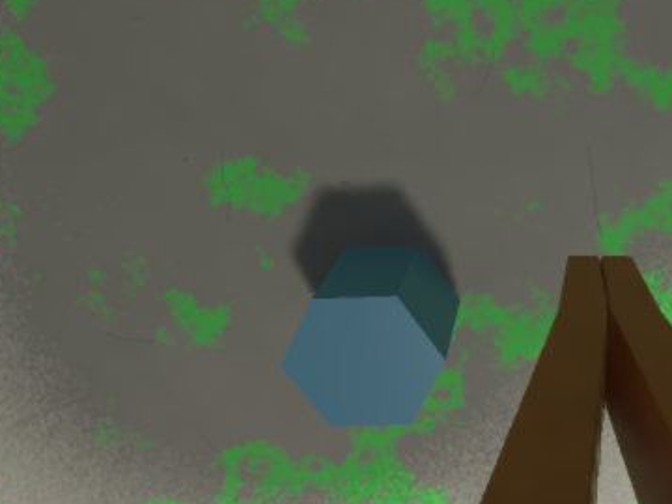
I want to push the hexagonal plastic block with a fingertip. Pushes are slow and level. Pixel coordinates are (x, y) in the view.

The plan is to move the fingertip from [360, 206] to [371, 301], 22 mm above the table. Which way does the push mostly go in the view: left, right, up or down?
down

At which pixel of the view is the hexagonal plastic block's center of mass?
[377, 330]

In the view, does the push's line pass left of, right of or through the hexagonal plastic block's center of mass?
Through it

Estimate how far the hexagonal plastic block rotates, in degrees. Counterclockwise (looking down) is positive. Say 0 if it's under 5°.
0
